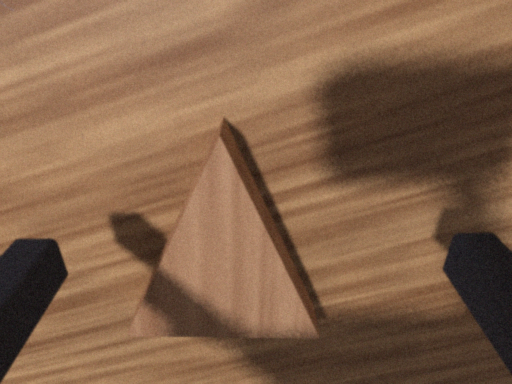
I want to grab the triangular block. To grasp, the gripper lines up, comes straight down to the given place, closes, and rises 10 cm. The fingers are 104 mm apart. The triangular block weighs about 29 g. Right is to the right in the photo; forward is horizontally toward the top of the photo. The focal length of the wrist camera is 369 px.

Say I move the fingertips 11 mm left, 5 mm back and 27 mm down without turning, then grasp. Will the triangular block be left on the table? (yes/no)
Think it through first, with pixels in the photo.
Open fingertips: [71, 215] and [375, 211]
Their height above the table: 5 mm
Way in: clear.
The fingers overlap it by 12 mm from their tips.
Width at the pads: 34 mm
Once gripped, the pads press on it about 25° from head-on.
Weight: about 29 g
Center of mass: [224, 268], 21 mm horizontally from the middle of where it's gripped
The pads can hold that.
Answer: no
